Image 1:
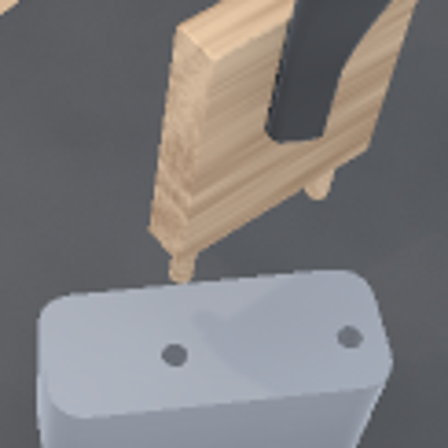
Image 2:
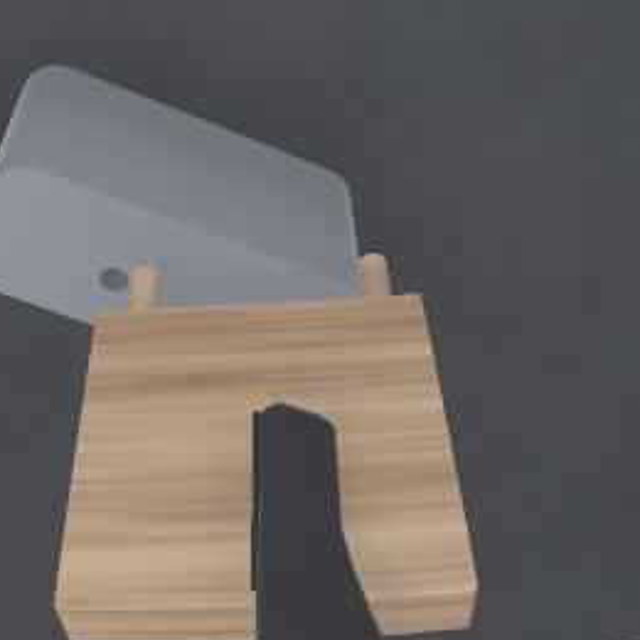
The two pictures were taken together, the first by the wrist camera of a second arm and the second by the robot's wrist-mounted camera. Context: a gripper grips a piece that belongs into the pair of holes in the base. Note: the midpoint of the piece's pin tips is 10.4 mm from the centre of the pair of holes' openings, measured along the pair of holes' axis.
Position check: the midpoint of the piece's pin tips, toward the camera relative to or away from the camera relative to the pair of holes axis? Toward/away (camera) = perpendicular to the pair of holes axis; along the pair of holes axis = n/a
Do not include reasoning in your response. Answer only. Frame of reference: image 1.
Away

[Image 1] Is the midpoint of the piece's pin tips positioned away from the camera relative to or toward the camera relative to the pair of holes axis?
Away

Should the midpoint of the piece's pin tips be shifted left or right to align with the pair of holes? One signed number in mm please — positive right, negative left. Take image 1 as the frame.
+8.9
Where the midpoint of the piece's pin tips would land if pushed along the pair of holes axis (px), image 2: [258, 230]
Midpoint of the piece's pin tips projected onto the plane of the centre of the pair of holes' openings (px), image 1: [242, 262]

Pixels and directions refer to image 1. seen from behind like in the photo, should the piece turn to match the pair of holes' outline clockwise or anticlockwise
clockwise

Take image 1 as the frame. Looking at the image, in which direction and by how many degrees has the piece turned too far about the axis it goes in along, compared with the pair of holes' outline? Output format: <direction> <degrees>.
counterclockwise 29
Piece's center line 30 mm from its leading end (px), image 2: [261, 400]
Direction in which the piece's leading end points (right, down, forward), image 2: [-0.02, -0.57, 0.82]
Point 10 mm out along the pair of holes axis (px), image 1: [270, 319]
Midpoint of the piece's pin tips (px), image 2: [258, 269]
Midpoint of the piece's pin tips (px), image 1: [249, 233]
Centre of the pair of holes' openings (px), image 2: [208, 312]

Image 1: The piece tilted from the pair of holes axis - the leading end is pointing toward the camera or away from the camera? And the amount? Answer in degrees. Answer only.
Toward, 1°
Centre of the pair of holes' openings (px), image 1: [262, 346]
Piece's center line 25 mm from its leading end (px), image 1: [269, 152]
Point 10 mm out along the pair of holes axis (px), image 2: [206, 350]

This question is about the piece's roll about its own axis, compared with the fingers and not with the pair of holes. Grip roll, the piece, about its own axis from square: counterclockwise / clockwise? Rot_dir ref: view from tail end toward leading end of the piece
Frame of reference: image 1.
Counterclockwise
